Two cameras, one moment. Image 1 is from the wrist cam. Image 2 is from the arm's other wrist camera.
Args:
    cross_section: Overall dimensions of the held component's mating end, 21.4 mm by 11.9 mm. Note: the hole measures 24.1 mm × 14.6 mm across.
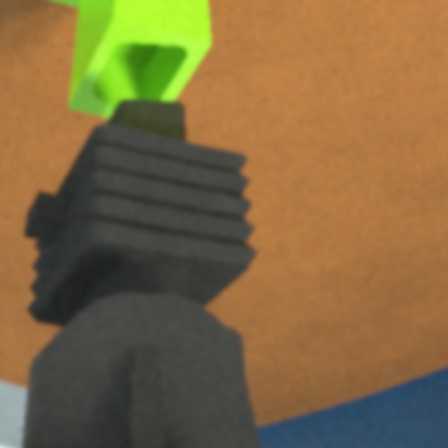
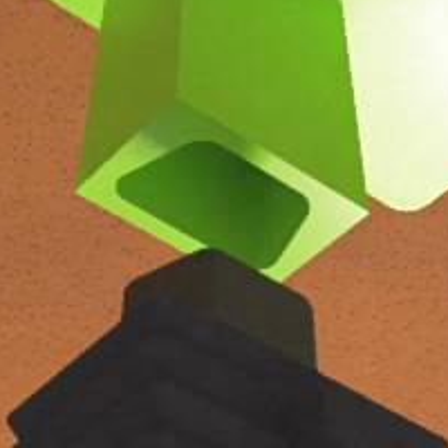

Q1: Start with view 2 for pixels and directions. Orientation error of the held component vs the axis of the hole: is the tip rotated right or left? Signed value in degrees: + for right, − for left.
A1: 0
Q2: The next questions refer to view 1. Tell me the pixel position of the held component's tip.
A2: (135, 127)
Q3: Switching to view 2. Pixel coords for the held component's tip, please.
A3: (229, 299)
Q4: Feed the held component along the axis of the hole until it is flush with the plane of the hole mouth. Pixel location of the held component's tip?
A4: (229, 205)
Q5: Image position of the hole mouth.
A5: (222, 202)
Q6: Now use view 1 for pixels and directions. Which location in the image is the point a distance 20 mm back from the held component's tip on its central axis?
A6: (134, 217)
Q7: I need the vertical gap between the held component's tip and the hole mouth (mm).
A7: 13.6
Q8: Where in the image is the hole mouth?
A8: (136, 78)
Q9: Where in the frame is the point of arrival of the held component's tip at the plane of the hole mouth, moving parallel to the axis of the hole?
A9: (136, 74)
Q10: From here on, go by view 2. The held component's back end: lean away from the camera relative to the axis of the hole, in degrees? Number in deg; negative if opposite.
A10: 0
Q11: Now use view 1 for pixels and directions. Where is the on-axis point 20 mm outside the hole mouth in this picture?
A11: (134, 157)
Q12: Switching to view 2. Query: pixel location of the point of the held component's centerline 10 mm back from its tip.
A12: (229, 380)
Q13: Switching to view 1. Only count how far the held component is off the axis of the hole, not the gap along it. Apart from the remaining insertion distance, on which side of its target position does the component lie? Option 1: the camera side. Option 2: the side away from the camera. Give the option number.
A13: 1
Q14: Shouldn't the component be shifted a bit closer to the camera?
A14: No
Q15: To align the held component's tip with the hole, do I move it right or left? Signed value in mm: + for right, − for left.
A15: -0.1
